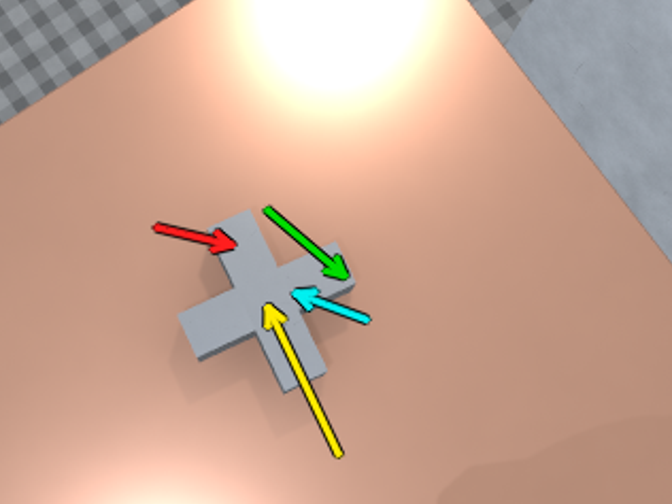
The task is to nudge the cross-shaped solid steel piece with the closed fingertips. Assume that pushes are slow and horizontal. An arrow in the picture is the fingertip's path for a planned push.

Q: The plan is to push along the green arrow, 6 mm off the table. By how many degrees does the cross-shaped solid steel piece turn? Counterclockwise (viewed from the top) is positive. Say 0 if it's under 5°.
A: -25
